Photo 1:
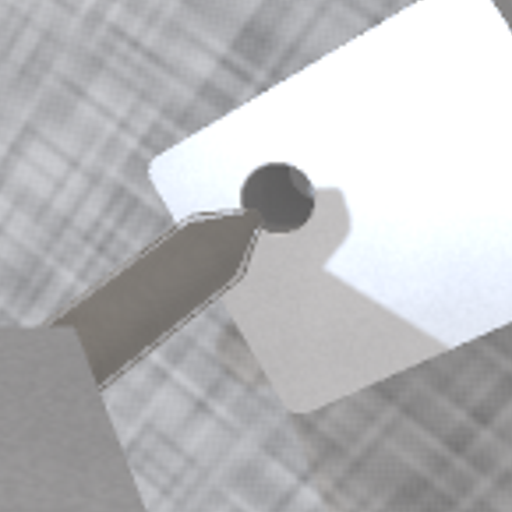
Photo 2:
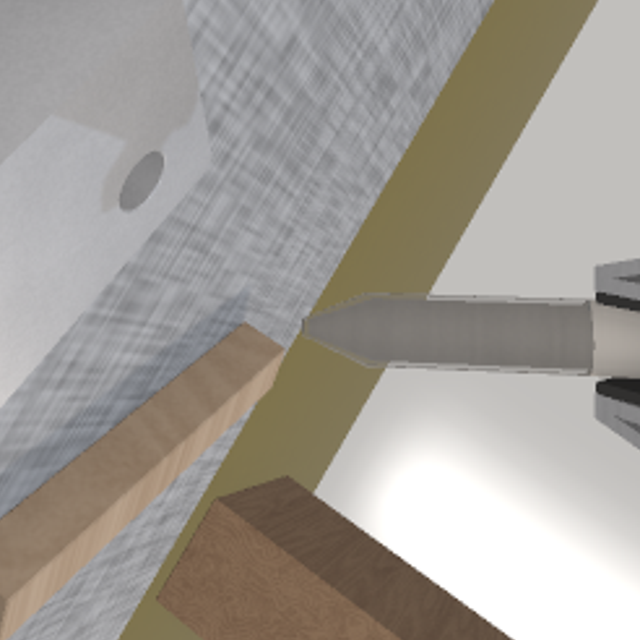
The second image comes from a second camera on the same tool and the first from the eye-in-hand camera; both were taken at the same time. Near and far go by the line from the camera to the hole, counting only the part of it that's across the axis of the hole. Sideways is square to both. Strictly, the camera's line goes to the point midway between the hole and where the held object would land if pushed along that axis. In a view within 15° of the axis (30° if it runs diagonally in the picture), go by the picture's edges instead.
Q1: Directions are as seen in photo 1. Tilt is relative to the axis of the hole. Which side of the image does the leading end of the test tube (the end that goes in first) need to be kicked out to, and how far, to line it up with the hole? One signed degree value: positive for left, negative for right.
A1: 21°
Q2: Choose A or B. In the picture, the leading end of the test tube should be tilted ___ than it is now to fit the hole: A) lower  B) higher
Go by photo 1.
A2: A
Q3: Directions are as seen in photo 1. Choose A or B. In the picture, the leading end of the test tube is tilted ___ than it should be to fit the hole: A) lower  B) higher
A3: B
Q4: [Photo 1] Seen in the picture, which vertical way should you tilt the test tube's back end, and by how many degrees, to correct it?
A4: Up, 21°
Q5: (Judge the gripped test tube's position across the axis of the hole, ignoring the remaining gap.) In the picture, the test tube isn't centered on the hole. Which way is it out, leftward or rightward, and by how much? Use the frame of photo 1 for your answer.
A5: Rightward, 4.4 mm
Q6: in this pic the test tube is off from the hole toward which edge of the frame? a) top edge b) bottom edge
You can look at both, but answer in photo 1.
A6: a
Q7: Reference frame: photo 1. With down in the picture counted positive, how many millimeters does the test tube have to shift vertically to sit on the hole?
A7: 3.0 mm
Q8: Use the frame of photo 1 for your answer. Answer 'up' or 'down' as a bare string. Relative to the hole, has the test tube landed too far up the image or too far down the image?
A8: up
